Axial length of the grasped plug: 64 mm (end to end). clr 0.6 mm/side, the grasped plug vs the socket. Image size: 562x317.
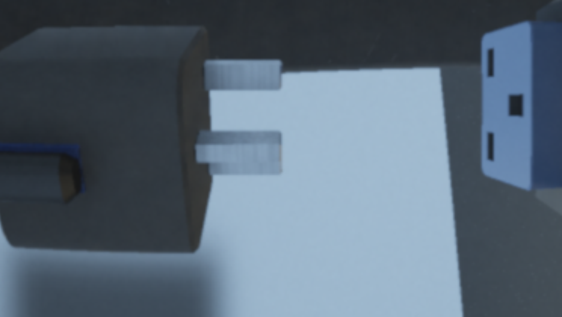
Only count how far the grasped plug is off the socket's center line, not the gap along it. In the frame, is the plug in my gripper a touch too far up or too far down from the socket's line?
down
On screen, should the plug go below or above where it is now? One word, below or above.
above
